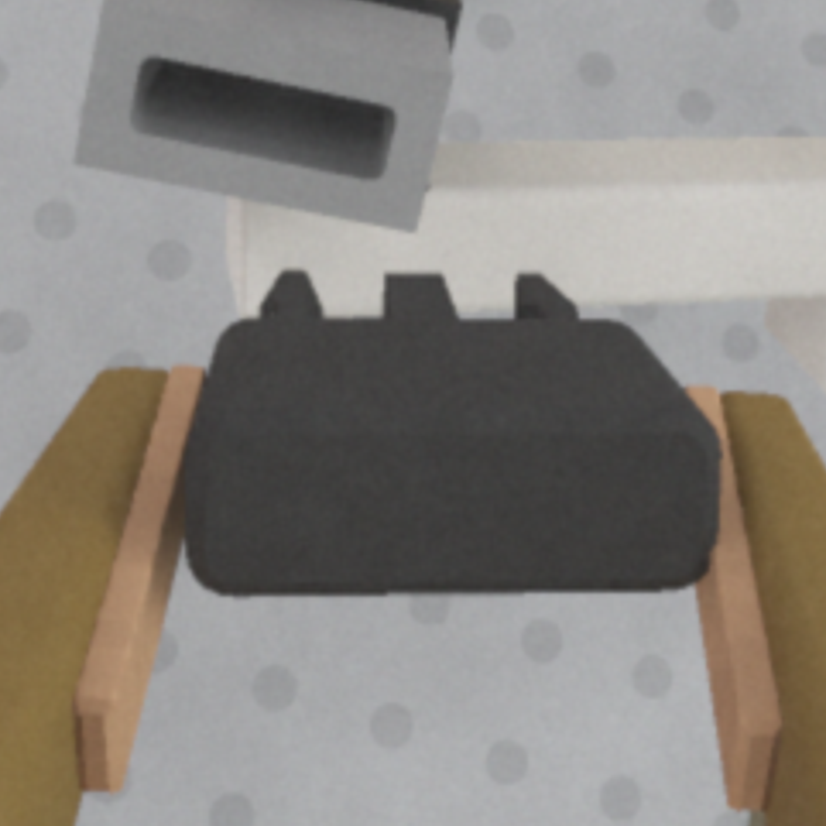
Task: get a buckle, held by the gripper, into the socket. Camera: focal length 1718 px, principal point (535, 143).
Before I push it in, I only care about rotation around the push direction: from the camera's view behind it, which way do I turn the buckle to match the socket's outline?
Clockwise

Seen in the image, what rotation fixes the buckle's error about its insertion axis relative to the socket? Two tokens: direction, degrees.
clockwise 11

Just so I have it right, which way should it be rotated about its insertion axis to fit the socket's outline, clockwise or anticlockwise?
Clockwise

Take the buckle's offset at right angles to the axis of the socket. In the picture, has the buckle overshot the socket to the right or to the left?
It has overshot to the right.

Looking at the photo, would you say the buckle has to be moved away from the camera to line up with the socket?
No

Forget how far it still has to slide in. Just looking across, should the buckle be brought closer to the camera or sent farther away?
closer

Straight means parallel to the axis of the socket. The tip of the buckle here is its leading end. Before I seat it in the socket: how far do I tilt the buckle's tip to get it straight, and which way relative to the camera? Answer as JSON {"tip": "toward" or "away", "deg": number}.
{"tip": "toward", "deg": 10}
